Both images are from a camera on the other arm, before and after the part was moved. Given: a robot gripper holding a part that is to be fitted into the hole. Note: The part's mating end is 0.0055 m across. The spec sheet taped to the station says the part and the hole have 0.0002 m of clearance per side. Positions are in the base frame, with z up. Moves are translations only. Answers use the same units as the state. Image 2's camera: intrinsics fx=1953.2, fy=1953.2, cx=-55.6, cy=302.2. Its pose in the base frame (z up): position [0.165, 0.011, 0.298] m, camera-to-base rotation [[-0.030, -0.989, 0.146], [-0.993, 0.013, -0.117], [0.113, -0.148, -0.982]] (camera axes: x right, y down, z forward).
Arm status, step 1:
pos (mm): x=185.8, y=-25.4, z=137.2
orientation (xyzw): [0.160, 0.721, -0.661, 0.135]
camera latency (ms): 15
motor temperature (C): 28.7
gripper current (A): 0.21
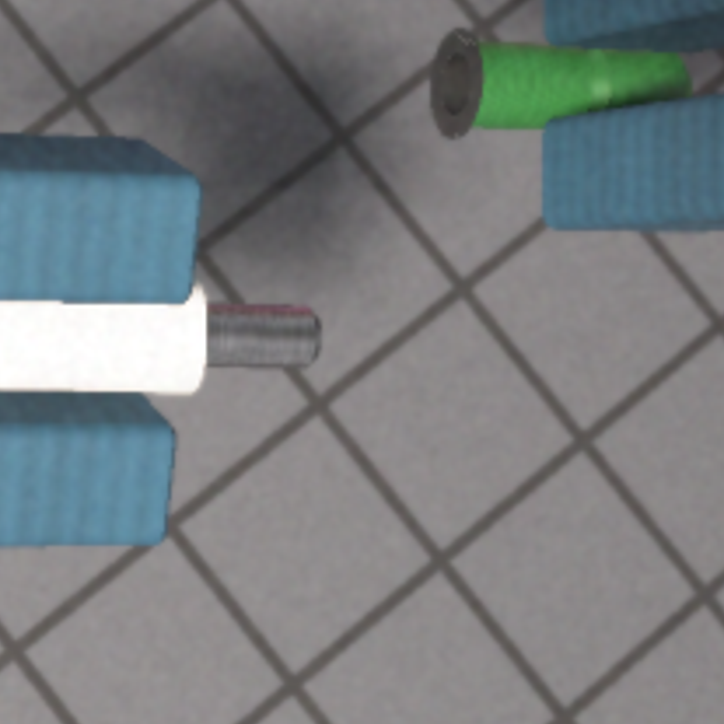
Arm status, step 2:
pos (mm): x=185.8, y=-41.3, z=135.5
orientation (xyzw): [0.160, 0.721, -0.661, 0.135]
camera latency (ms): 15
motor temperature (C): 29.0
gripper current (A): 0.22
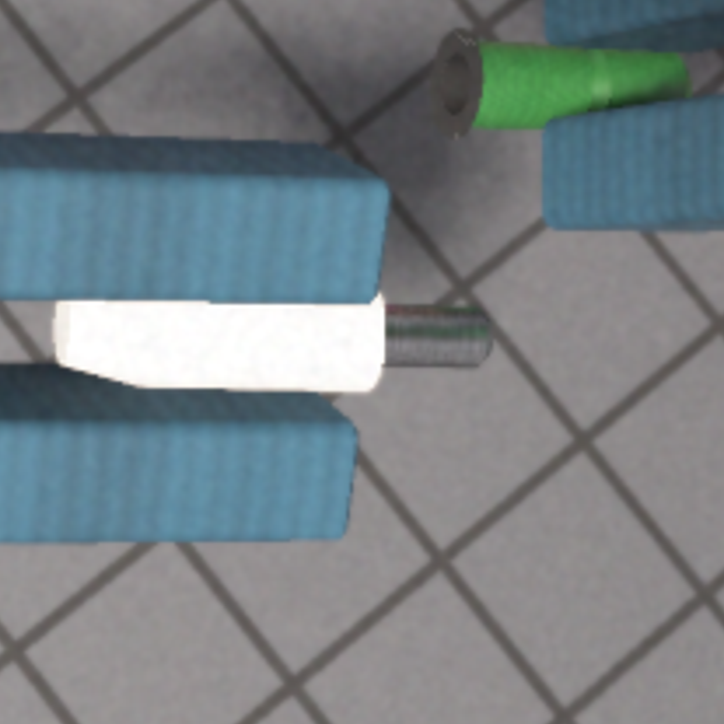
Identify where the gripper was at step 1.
x=185.8, y=-25.4, z=137.2
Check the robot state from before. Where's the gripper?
x=185.8, y=-41.3, z=135.5
